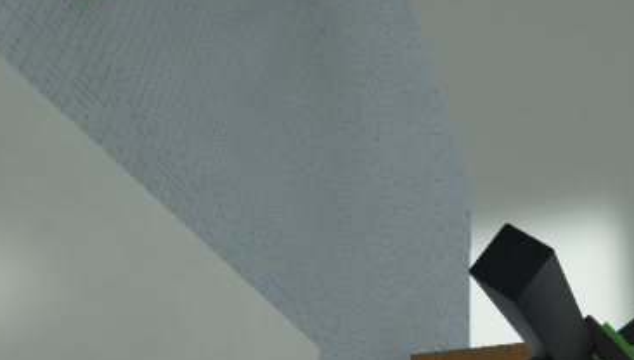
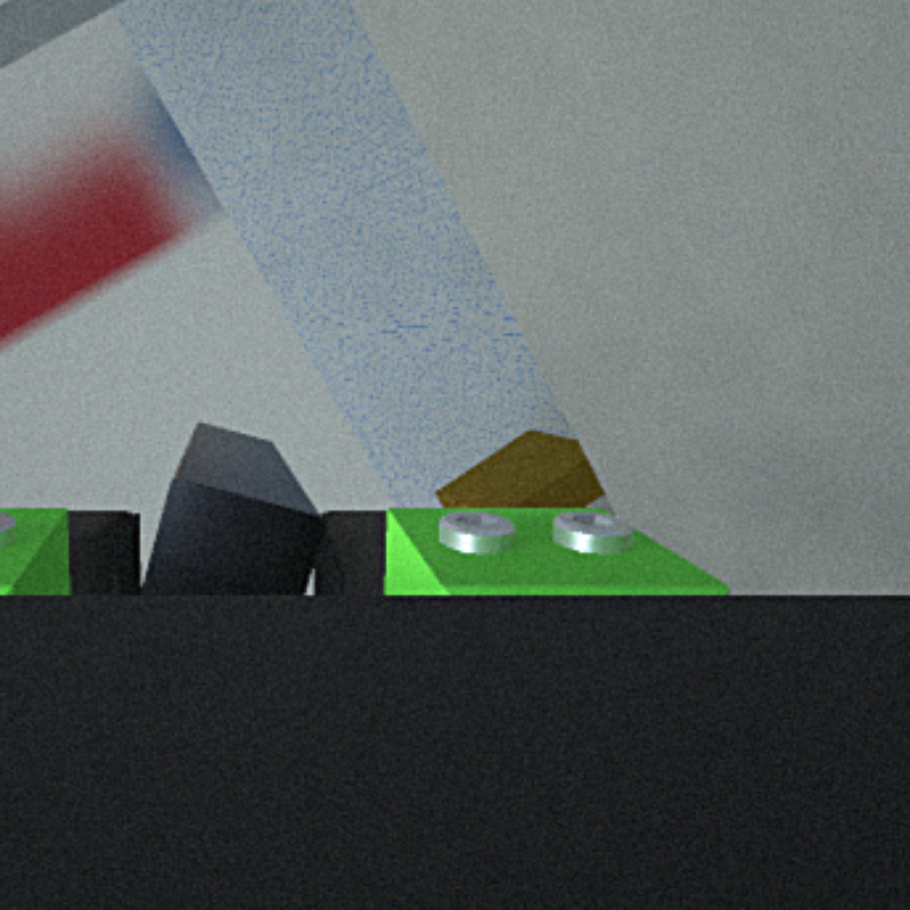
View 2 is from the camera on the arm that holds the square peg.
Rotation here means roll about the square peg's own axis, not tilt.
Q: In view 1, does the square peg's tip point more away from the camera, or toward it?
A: toward
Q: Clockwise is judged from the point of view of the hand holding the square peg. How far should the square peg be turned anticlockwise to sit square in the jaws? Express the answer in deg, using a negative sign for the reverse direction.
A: 15
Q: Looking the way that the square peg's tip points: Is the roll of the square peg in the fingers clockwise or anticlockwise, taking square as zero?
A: clockwise
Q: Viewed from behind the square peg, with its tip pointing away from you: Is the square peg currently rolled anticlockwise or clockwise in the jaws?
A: clockwise
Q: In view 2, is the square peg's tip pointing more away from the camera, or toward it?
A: away
